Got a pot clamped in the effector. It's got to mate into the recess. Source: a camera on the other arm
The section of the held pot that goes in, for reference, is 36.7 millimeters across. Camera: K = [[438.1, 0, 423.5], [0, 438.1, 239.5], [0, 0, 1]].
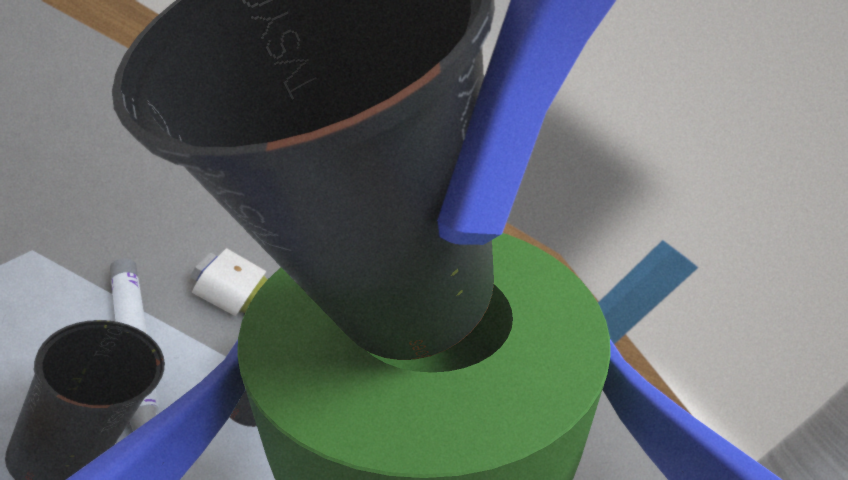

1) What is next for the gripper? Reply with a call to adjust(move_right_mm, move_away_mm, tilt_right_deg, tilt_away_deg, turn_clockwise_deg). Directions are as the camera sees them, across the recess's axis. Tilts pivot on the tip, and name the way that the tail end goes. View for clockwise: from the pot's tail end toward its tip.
adjust(4.5, 2.8, 11, 24, 0)
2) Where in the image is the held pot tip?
(411, 280)
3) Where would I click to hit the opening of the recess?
(430, 309)
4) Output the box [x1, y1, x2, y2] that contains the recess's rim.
[349, 264, 512, 371]
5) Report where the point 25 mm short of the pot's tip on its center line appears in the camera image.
(382, 212)
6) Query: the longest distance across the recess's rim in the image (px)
163
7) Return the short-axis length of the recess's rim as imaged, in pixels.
108
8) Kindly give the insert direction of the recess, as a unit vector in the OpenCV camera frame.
[0.00, 0.86, 0.52]
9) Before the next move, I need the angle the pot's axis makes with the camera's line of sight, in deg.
32
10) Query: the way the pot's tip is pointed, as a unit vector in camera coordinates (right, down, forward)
[0.18, 0.56, 0.81]
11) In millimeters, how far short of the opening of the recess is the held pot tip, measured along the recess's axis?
11.0 mm
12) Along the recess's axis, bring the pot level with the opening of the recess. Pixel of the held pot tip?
(412, 317)
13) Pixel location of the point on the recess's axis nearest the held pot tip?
(431, 272)
